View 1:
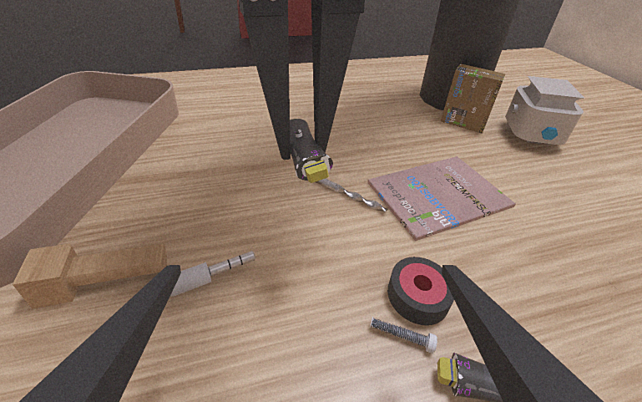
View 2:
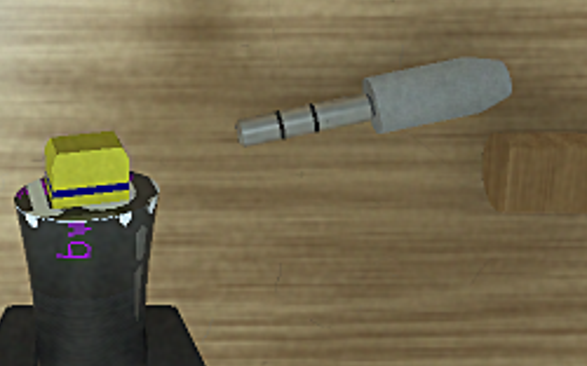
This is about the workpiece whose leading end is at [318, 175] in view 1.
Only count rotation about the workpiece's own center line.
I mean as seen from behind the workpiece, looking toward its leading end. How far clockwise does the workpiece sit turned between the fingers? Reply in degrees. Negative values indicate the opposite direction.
11
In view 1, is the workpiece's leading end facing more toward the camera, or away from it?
Toward
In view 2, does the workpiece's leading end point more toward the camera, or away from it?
Toward
